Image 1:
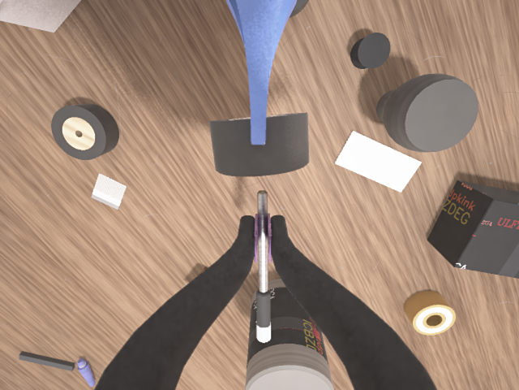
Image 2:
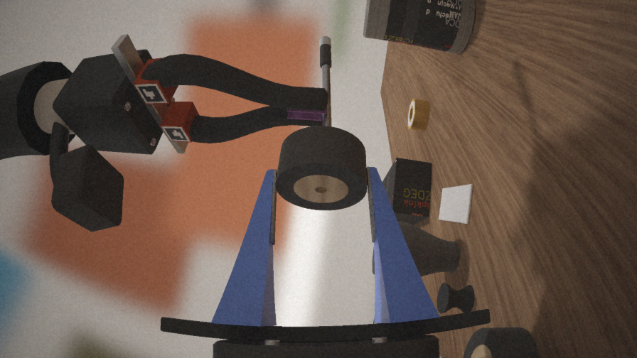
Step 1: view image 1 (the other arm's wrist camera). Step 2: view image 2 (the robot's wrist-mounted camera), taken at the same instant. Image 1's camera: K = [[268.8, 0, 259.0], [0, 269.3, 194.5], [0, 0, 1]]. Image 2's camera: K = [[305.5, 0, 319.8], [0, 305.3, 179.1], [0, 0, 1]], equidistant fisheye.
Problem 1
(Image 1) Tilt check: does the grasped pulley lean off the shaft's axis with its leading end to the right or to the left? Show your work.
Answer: Leading end at (262, 165)
10 mm back along its center line: (260, 141)
If it were straight, that would be at (261, 141)
The difference has a component of 1.8 px to the left
At about 2.42 px/mm, that's 1.8 / 2.42 = 0.7 mm
Its rear end leans asin(0.7 / 10) = 4° that way, so its leading end points to the right
Final answer: Right
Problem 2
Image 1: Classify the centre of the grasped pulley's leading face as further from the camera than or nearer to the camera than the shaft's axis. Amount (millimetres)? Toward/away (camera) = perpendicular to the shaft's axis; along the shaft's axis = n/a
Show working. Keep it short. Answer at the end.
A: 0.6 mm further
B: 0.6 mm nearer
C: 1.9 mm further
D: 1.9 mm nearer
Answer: Image 1: leading end at (262, 165), shaft at (262, 190)
Image 2: leading end at (323, 153), shaft at (327, 133)
Let g be the gap along the axis, d the offset away from image 1's camera, and s the offset to the right in image 1
s ≈ 0.0 mm
In image 1 it looks 10.5 mm out along the axis: 0.97 g + 0.23 d = 10.5
In image 2 it looks -1.9 mm across the axis (right is positive): 1.0 d - 0.01 s = -1.9
Solving: g = 11.3 mm, d = -1.9 mm
Final answer: D
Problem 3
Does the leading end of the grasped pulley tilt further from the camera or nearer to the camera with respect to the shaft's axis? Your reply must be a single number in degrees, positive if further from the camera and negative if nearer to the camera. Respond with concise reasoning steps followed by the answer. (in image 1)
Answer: If it were straight, the grasped pulley would be seen about 82° from end-on
It's seen about 79° from end-on
Its rear end leans 82 - 79 = 3° nearer to the camera, so its leading end points further from the camera
Final answer: 3
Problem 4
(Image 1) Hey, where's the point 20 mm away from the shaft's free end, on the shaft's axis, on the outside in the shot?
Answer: (261, 144)
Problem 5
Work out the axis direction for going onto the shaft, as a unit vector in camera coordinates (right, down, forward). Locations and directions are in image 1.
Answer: [0.01, 0.97, 0.24]
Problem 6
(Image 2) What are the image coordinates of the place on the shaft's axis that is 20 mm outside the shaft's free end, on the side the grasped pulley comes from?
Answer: (327, 169)
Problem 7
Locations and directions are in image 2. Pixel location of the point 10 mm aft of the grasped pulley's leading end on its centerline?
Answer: (322, 171)
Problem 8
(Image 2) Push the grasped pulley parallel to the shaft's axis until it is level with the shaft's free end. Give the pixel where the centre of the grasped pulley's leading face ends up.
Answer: (323, 133)
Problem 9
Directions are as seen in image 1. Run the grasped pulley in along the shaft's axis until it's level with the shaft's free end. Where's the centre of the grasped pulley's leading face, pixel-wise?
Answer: (262, 191)
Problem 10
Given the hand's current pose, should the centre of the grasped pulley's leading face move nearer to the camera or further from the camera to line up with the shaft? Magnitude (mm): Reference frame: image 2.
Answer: 0.0 mm
